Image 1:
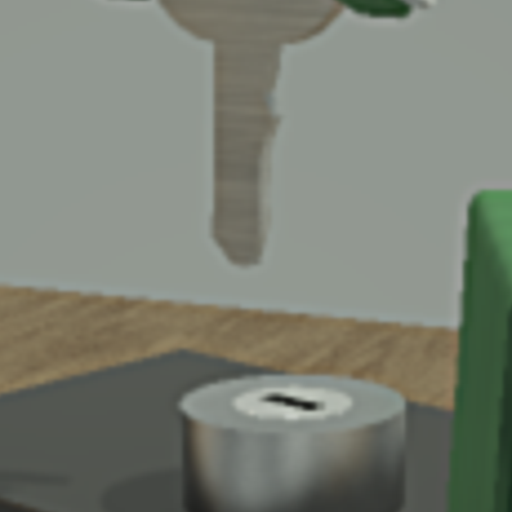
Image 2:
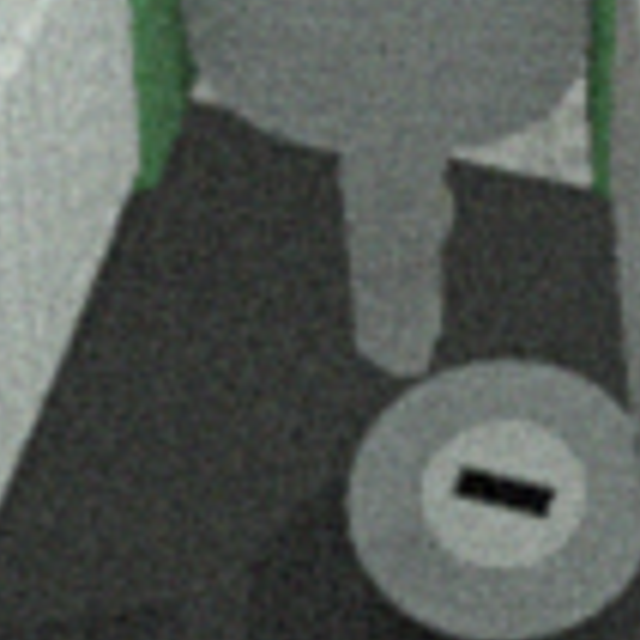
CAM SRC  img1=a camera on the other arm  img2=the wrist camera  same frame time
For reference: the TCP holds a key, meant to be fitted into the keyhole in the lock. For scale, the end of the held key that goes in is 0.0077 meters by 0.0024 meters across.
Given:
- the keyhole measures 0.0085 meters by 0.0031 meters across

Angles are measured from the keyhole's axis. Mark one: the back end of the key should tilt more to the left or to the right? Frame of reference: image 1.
left

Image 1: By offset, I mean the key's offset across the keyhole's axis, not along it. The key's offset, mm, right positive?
-5.2 mm

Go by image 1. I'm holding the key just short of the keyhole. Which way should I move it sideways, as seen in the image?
Right.

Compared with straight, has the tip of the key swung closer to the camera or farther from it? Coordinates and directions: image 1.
closer

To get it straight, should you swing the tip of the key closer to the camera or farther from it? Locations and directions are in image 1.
farther

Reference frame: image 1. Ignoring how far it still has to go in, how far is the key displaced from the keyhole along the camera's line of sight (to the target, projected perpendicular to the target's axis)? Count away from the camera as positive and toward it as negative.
+5.5 mm

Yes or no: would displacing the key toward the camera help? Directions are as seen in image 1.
Yes

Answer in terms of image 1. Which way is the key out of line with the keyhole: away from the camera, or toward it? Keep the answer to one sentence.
It is out of line away from the camera.
